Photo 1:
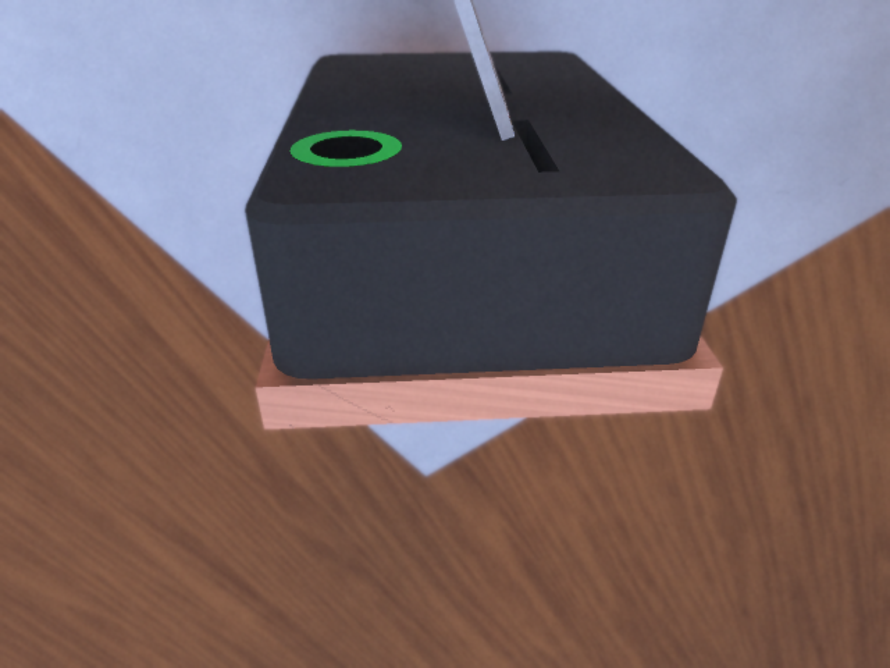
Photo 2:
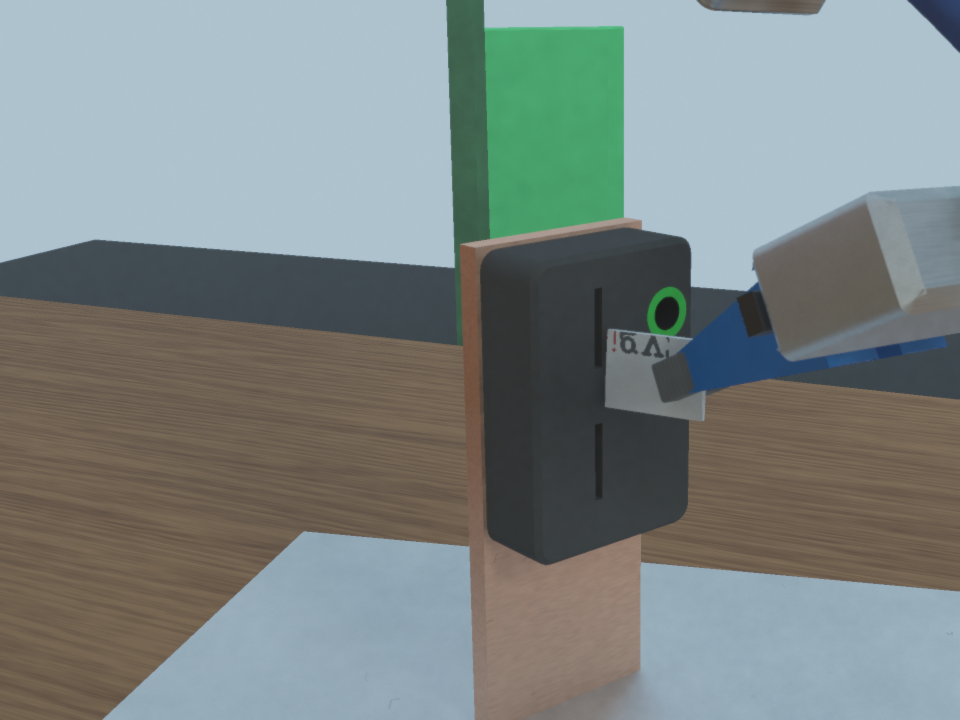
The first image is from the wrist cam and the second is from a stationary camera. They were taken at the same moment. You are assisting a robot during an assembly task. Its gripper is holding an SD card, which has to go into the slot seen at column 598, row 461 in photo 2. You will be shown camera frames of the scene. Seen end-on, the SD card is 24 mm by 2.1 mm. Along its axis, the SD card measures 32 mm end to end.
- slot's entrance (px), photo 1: [496, 78]
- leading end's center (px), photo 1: [502, 115]
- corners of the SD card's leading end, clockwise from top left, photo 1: [492, 97], [503, 93], [515, 136], [502, 141]
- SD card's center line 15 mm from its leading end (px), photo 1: [472, 25]
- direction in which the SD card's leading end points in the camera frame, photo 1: [0.37, 0.76, 0.54]
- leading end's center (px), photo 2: [607, 367]
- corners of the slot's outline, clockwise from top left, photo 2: [595, 424], [602, 422], [602, 498], [595, 500]
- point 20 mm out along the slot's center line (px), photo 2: [643, 478]
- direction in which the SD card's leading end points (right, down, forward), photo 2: [-0.85, -0.12, 0.51]
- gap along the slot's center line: 1 mm
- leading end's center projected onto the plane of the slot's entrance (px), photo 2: [605, 367]
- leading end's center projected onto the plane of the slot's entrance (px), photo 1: [502, 119]

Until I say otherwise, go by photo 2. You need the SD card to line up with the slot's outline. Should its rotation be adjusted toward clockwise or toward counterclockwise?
It should be adjusted toward counterclockwise.

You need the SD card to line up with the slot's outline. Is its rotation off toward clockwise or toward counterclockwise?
It's off toward clockwise.

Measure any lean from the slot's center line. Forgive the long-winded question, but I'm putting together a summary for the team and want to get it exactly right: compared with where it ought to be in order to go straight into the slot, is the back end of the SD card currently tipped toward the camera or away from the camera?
Away

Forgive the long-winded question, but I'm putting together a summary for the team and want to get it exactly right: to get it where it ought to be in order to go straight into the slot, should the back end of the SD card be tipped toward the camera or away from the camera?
Toward

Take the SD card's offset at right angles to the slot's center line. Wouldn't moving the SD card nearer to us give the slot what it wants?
No

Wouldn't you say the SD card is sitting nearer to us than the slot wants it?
Yes

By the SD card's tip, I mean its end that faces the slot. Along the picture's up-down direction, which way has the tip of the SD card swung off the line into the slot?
Downward
